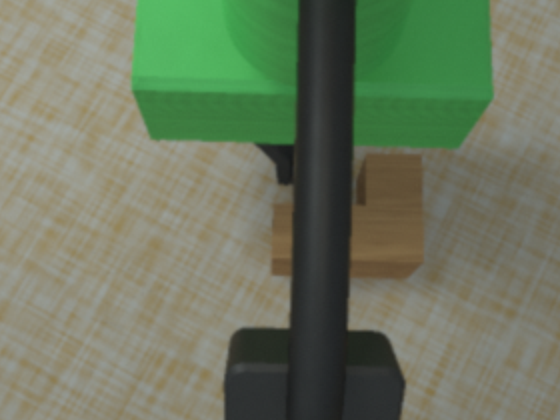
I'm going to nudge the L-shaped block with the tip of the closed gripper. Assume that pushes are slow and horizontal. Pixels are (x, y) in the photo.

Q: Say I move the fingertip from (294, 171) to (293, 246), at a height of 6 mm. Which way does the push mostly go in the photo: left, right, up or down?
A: down

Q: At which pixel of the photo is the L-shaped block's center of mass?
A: (355, 229)

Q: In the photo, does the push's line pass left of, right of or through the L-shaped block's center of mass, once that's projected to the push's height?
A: Left of it

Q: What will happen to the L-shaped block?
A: It slides, and turns counterclockwise by about 25° (seen from above).
